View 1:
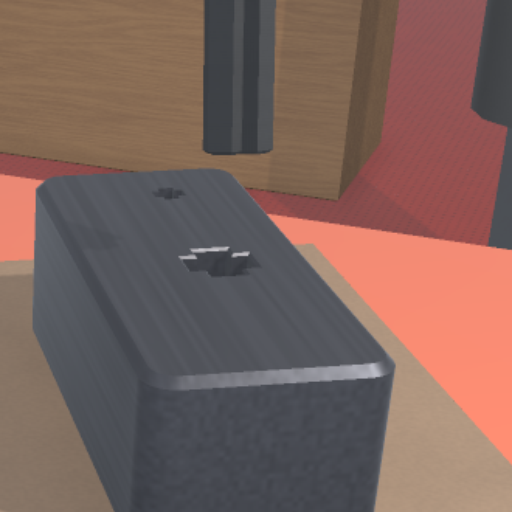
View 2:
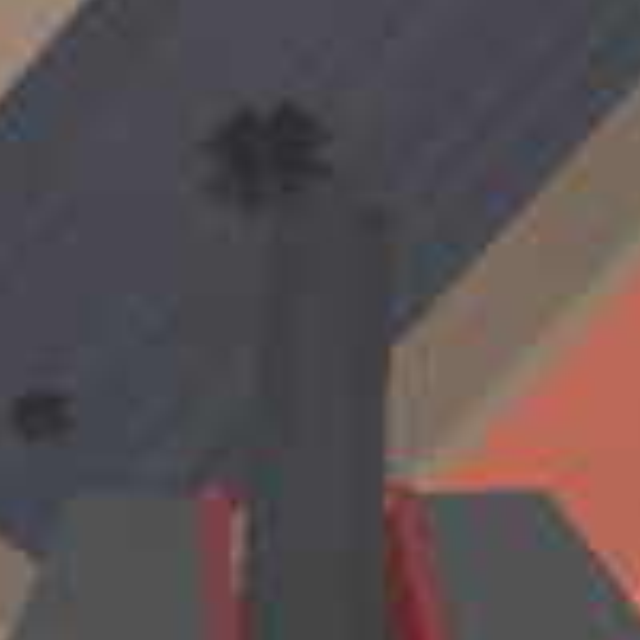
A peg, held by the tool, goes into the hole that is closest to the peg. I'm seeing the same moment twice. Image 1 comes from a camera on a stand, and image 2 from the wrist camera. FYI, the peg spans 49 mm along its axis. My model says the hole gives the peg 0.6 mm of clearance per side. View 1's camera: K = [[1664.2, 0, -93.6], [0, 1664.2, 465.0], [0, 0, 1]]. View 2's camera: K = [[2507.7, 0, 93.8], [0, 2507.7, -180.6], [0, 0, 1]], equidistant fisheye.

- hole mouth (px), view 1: x=219, y=261
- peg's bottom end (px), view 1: x=237, y=153
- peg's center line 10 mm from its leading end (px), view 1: x=238, y=70
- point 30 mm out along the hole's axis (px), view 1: x=239, y=32
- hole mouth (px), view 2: x=269, y=164
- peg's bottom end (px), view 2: x=330, y=221
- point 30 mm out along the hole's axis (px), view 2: x=332, y=350
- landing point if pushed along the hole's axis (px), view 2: x=296, y=133
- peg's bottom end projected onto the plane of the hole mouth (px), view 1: x=227, y=270

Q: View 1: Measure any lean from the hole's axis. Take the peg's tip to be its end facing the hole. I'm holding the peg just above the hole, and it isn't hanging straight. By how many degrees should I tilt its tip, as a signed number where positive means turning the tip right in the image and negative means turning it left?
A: -4°

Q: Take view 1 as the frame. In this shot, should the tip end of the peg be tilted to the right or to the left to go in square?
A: It should be tilted to the left.

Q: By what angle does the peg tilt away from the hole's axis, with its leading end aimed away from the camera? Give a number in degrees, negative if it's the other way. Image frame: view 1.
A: -14

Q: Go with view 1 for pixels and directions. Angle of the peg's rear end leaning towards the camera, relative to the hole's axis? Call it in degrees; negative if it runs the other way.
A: -14

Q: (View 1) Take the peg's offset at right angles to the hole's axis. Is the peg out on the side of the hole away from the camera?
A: No

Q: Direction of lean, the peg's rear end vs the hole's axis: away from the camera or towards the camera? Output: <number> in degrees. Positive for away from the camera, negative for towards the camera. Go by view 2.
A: 7
